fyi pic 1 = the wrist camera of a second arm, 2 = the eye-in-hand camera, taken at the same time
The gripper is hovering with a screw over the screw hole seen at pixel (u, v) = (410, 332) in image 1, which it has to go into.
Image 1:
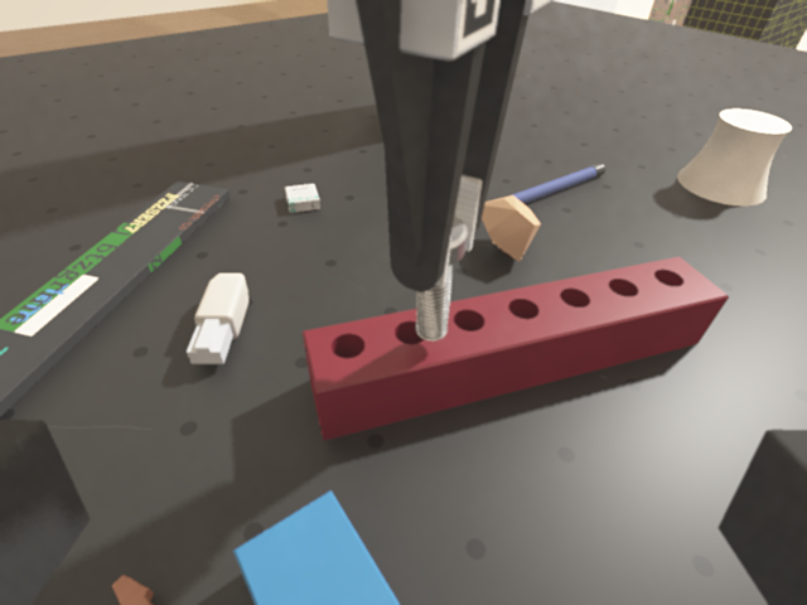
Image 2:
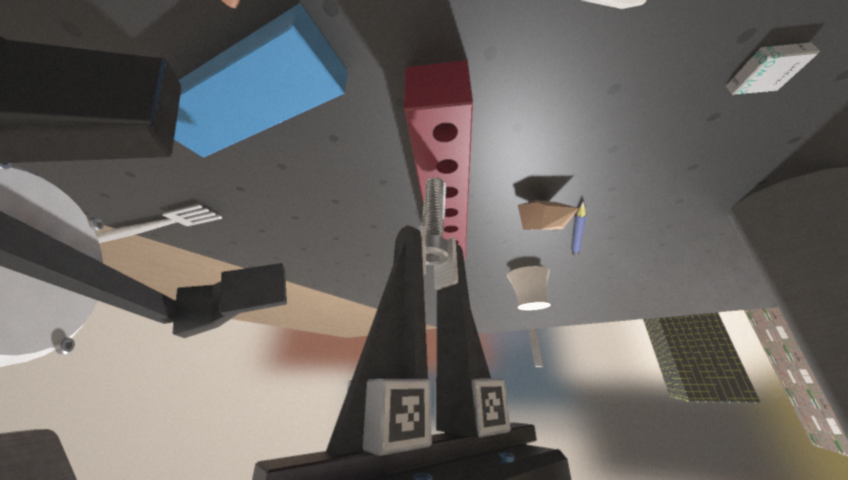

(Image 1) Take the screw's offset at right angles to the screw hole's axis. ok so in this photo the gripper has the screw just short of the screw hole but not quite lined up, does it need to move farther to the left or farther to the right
farther to the left

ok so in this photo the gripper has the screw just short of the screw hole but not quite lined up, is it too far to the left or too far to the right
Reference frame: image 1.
too far to the right

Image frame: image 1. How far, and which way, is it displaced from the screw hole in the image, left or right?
7 mm right

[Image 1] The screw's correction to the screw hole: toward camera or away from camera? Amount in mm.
Away from camera, 4 mm.

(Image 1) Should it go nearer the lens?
No

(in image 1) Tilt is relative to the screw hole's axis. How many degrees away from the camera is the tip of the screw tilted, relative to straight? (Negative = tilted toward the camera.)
6°

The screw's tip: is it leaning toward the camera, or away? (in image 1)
away

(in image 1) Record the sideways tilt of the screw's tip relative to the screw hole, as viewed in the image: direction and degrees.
Right, 2°
